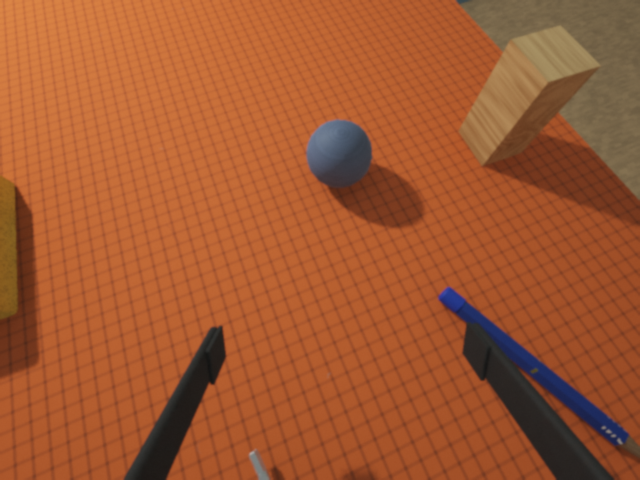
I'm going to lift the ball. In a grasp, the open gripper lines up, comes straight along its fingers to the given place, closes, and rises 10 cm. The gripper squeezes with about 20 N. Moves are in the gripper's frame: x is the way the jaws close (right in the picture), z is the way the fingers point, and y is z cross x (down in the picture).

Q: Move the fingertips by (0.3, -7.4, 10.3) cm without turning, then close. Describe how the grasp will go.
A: It's held firmly, and lifts cleanly.

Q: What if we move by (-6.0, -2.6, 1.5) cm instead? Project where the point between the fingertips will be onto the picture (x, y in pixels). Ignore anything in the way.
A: (208, 272)

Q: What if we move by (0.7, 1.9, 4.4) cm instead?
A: (350, 321)

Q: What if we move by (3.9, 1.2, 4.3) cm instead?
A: (406, 311)

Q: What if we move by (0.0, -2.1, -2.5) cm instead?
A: (351, 330)
